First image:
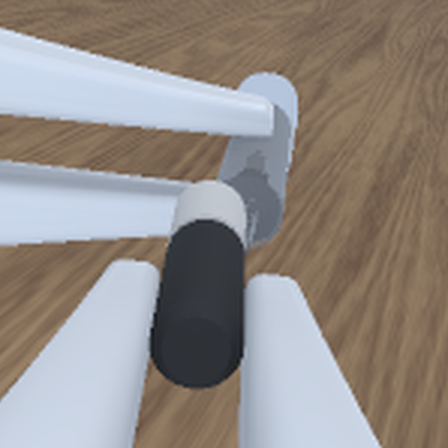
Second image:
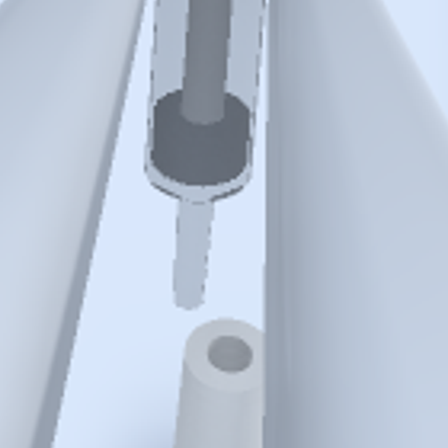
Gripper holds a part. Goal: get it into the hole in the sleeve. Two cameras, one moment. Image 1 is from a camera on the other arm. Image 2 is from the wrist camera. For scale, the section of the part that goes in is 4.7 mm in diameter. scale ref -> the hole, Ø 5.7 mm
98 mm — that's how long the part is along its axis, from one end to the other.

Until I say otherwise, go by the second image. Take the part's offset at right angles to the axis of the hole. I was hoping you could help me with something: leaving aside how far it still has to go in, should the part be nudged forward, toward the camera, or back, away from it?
forward
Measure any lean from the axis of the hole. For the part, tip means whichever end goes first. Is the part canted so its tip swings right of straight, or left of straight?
Right
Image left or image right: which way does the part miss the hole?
Image left
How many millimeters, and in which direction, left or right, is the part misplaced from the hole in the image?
5.9 mm, left
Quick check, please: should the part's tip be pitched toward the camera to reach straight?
No
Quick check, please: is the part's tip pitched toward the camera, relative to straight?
Yes
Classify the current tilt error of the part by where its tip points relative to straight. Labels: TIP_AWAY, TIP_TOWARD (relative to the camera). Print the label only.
TIP_TOWARD
